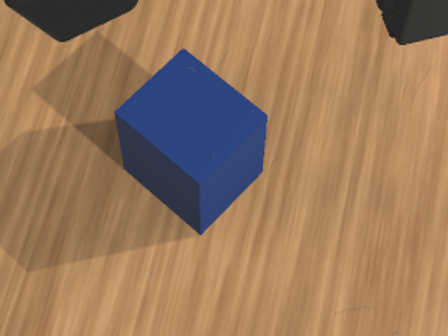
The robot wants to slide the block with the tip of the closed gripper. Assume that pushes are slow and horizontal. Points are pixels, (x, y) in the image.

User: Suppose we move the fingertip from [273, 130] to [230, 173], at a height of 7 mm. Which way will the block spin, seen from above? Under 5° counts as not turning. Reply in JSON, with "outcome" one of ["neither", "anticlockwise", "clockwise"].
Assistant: {"outcome": "clockwise"}
